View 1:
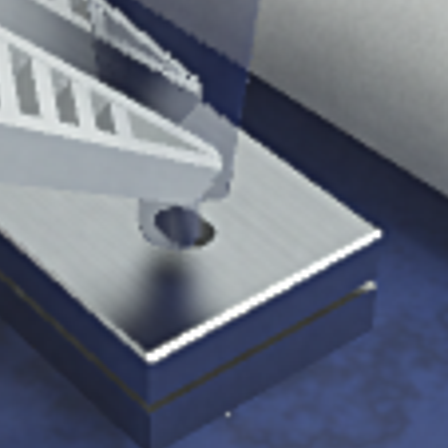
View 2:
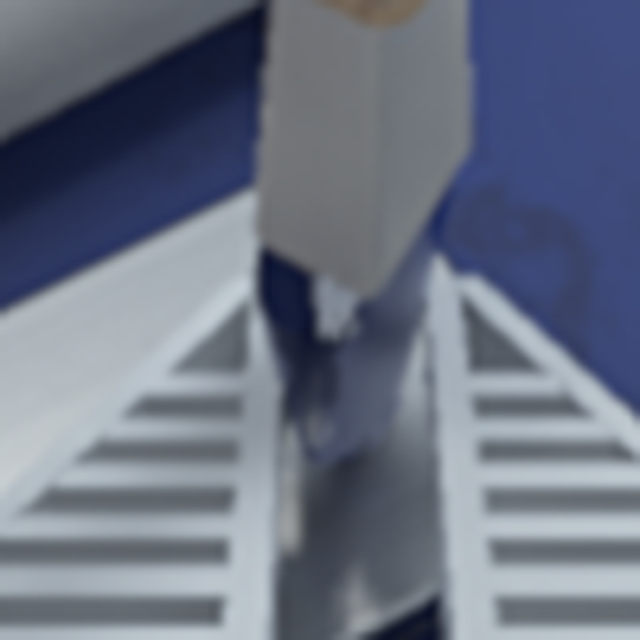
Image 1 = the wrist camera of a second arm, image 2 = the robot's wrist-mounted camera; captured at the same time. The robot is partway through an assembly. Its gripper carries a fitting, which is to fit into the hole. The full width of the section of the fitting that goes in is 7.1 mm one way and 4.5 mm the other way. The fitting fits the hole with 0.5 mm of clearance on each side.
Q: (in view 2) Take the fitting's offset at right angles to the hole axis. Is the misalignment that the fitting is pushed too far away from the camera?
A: No

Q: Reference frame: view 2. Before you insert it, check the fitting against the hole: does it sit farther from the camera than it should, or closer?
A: Closer

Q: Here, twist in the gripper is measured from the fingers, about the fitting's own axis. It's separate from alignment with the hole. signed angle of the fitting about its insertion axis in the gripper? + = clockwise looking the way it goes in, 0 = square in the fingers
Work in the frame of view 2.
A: +31°

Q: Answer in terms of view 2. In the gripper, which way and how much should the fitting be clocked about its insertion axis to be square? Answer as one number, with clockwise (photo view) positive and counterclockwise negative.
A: -31°

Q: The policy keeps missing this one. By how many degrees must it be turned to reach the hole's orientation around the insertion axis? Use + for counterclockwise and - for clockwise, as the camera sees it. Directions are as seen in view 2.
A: -30°

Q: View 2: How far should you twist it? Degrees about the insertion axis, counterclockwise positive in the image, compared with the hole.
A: -30

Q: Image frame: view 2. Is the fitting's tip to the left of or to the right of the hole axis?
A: right

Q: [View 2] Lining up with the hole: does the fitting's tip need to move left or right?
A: left
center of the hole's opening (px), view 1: (184, 227)
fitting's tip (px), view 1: (169, 238)
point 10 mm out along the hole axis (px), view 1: (184, 156)
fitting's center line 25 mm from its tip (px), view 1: (170, 48)
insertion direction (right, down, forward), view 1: [0.01, 0.70, 0.72]
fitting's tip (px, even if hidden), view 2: (358, 421)
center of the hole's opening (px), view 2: (305, 399)
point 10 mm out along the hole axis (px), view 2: (303, 347)
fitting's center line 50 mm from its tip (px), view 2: (366, 71)
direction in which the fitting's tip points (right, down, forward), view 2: [0.00, 0.56, 0.83]
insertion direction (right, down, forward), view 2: [0.00, 0.55, 0.84]
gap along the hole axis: 2 mm
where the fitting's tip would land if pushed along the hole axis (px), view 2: (358, 430)
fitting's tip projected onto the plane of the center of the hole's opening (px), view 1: (169, 250)

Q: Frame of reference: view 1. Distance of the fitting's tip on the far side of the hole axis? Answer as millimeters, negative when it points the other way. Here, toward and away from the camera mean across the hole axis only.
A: -4
